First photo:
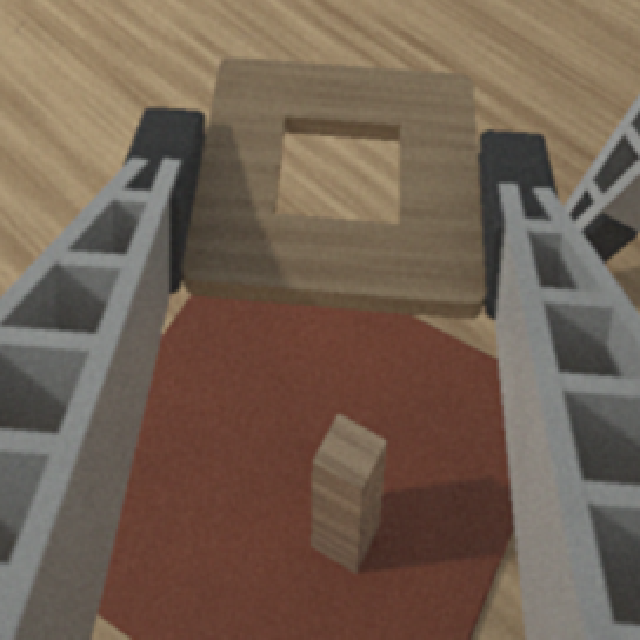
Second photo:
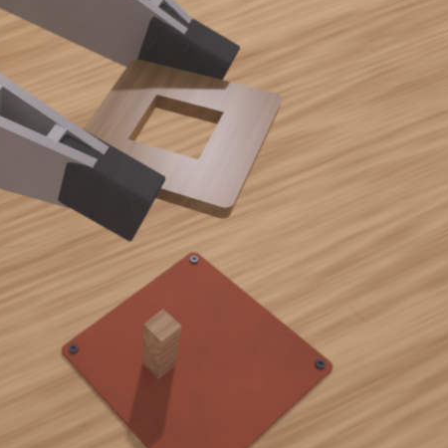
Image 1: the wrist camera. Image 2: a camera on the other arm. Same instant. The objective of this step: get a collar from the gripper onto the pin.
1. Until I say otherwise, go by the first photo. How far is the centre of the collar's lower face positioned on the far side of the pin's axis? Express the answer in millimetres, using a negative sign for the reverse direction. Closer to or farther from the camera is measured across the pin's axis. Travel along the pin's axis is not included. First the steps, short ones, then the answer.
The first photo: lower end at (338, 184), pin at (349, 451)
The second photo: lower end at (175, 138), pin at (162, 324)
Let g be the gap along the axis, d the offset away from the first photo's camera, and s the offset to the right in the first photo
s ≈ -4.0 mm
In the first photo it looks 36.6 mm out along the axis: 0.45 g + 0.9 d + 0.01 s = 36.6
In the second photo it looks 48.9 mm out along the axis: 0.52 g - 0.26 d - 0.82 s = 48.9
Solving: g = 86.5 mm, d = -2.5 mm
=> -2.5
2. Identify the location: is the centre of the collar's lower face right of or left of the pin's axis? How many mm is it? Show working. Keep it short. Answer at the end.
Lower end at (338, 184), pin at (349, 451)
Gap along the axis ≈ 87.2 mm
Pushed straight on, it lands at (329, 461)
Its miss has a component of 20.2 px left
Scale that way ≈ 5.01 px/mm
Offset = 20.2 / 5.01 = 4.0 mm
=> left, 4.0 mm
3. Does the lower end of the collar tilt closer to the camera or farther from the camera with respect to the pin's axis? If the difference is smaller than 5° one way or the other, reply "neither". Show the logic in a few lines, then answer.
If it were straight, the collar would be seen about 37° from end-on
It's seen about 38° from end-on
Its rear end leans 38 - 37 = 1° farther from the camera, so its lower end points closer to the camera
=> neither
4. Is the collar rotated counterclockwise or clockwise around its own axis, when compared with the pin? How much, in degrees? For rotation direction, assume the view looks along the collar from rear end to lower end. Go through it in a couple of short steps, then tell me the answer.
Across its lower end, its midline runs from (203, 173) to (476, 195)
Matched to the pin, that would run from (223, 129) to (465, 244)
So it's rolled about 25° counterclockwise
=> counterclockwise, 25°
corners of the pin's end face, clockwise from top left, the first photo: (338, 413), (386, 440), (361, 490), (312, 461)
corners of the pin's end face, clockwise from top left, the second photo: (143, 323), (163, 309), (181, 325), (161, 341)
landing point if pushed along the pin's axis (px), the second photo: (160, 315)
